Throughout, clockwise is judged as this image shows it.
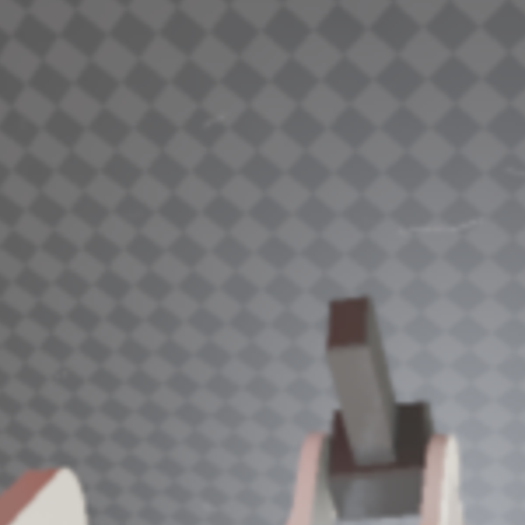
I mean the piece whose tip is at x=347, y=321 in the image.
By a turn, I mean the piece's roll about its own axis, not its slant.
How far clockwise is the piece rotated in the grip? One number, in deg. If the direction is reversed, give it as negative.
-8
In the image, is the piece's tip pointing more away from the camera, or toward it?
toward
